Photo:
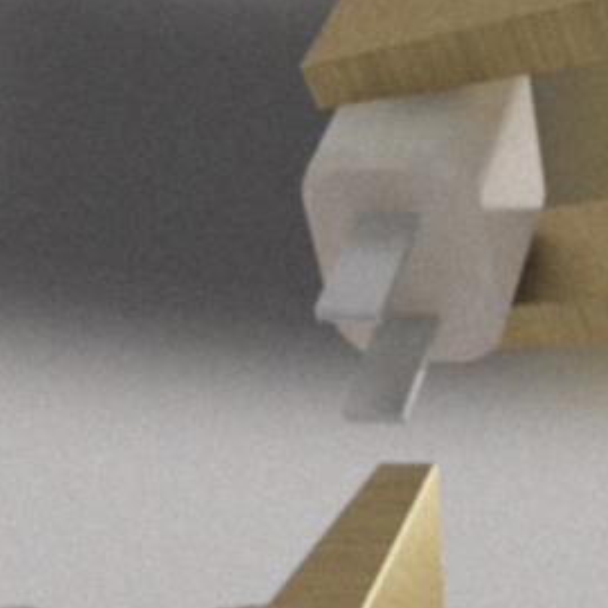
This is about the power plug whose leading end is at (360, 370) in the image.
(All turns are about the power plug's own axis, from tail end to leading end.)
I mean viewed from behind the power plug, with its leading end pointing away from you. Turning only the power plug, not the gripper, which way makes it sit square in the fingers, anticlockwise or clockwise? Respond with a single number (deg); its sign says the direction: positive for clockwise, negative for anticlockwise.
11
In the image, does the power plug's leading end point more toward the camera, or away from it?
toward
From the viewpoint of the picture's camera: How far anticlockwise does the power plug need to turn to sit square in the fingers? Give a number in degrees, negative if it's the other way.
11
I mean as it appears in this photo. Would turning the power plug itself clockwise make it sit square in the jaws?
no
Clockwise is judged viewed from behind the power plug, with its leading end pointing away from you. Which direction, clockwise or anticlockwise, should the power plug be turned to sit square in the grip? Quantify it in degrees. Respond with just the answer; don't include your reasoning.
clockwise, 11°
